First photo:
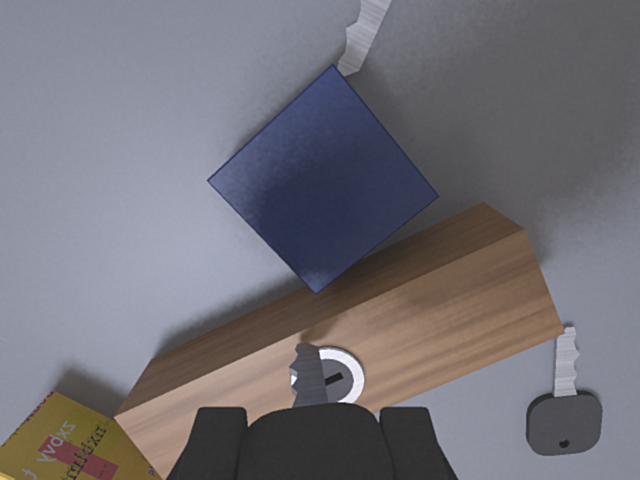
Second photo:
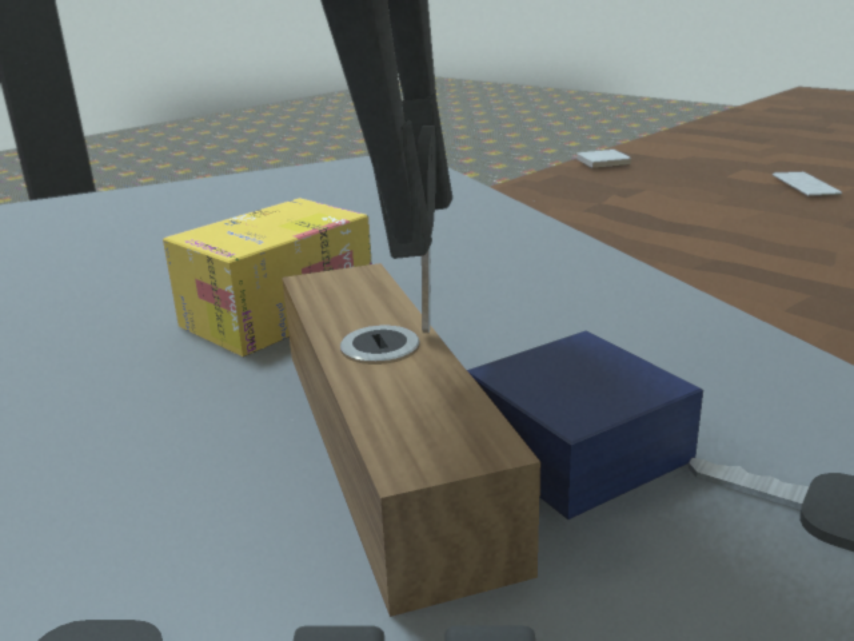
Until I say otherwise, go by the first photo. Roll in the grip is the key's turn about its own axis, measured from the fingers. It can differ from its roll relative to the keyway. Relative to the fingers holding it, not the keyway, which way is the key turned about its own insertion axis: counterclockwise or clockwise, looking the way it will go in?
Counterclockwise

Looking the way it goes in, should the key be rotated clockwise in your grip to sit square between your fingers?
Yes

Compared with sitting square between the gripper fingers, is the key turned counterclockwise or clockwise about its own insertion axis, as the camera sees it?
Counterclockwise

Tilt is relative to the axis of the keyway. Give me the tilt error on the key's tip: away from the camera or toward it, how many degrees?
Away from the camera, 3°

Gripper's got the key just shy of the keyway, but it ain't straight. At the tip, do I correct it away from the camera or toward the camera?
Toward

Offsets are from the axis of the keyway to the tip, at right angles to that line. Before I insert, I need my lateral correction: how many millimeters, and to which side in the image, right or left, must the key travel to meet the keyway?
7.1 mm, right

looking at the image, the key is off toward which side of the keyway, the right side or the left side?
the left side

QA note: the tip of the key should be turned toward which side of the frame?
Right

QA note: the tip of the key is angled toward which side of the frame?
Left

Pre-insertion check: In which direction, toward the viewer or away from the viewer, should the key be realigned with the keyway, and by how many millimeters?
Away from the viewer, 11.2 mm

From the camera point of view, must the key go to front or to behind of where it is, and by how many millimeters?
To behind, 11.2 mm

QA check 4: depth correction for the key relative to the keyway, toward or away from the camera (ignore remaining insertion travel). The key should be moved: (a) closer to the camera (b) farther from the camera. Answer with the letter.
b

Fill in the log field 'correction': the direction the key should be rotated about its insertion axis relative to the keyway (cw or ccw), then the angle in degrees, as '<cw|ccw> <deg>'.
ccw 22

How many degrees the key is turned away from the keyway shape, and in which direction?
22° clockwise
